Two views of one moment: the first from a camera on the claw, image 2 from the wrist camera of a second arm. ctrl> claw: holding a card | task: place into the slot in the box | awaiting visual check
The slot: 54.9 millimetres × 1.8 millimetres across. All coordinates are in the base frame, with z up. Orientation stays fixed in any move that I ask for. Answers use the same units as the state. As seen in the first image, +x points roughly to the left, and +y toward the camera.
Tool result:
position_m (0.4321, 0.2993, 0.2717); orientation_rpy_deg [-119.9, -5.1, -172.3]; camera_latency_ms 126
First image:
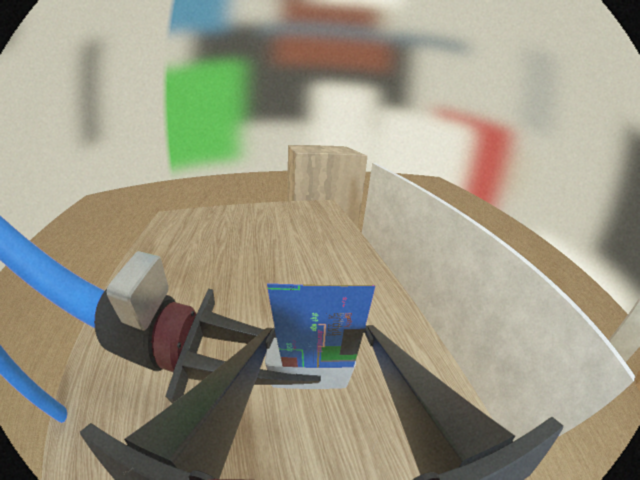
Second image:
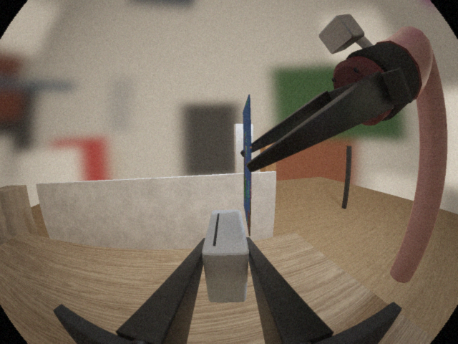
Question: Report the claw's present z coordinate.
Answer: 0.2717
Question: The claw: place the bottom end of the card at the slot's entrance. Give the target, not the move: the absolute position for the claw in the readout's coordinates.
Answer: (0.4412, 0.2772, 0.2679)
